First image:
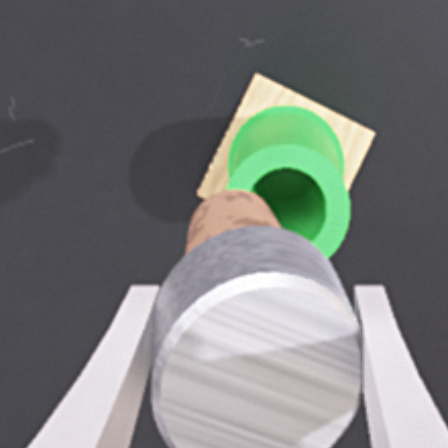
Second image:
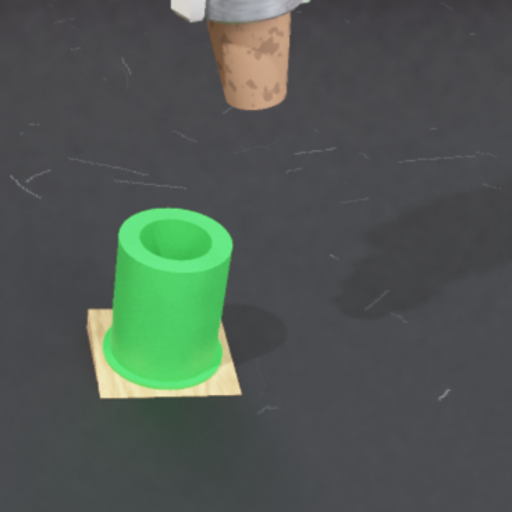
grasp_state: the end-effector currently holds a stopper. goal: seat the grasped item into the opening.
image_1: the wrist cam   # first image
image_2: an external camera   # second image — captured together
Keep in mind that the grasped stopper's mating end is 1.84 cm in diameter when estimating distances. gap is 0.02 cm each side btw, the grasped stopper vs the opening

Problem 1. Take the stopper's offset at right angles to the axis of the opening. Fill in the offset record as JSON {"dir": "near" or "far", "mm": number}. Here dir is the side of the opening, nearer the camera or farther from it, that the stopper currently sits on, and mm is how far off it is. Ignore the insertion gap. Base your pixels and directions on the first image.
{"dir": "near", "mm": 10.6}
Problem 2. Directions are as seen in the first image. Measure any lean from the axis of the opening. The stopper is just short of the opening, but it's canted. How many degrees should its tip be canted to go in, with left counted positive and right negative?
-11°
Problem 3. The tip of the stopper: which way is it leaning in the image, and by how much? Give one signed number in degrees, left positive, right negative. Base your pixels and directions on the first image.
11°
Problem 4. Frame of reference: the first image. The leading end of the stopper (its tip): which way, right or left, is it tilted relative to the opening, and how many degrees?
Left, 11°
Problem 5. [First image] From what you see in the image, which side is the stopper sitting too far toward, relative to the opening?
The left
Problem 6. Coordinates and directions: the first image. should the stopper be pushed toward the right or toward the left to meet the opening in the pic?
toward the right
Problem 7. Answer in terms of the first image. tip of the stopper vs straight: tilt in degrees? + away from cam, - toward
-7°
